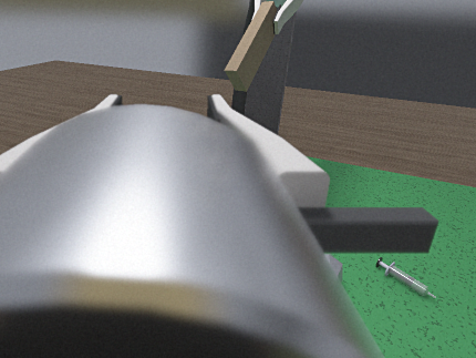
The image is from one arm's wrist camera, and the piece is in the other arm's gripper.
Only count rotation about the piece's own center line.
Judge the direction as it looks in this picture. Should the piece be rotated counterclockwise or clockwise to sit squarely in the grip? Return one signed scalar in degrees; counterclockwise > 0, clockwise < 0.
-11

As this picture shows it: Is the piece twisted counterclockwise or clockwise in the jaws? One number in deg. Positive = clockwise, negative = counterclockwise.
-11

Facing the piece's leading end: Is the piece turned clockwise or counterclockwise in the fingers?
Counterclockwise

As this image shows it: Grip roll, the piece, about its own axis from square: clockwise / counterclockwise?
Counterclockwise
